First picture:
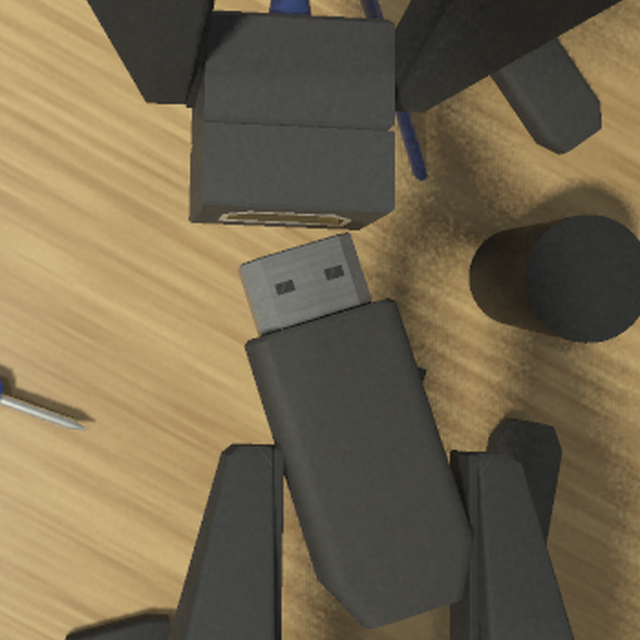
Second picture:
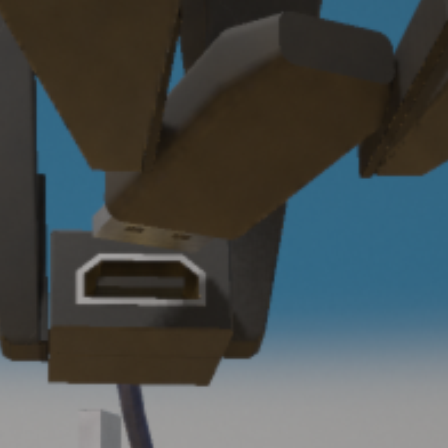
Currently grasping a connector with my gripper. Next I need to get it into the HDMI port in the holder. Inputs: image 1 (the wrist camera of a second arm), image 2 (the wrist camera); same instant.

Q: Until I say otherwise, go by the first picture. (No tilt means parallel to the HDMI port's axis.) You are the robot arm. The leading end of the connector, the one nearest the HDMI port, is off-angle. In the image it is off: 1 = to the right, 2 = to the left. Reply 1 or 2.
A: 2
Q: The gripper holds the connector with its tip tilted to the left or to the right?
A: The tip is tilted to the left.
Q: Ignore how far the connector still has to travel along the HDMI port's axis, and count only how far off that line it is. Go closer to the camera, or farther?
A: Farther.
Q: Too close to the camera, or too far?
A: Too close.
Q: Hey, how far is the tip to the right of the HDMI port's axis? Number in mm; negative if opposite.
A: 1
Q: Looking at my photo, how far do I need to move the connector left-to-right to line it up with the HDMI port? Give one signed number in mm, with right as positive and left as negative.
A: -1 mm
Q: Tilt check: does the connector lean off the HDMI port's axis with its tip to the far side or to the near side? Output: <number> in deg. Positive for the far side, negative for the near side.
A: -5
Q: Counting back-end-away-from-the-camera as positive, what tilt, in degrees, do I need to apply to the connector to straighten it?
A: -5 degrees
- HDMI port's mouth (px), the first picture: [286, 218]
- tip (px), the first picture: [294, 248]
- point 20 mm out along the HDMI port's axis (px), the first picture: [283, 377]
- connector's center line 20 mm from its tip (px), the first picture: [345, 407]
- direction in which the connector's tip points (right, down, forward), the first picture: [-0.29, -0.95, 0.09]
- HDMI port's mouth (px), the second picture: [141, 279]
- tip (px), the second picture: [143, 229]
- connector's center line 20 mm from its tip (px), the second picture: [216, 161]
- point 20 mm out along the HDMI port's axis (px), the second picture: [155, 212]
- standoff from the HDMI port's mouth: 5 mm
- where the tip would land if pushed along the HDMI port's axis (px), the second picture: [140, 243]
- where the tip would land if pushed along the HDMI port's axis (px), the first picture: [295, 211]
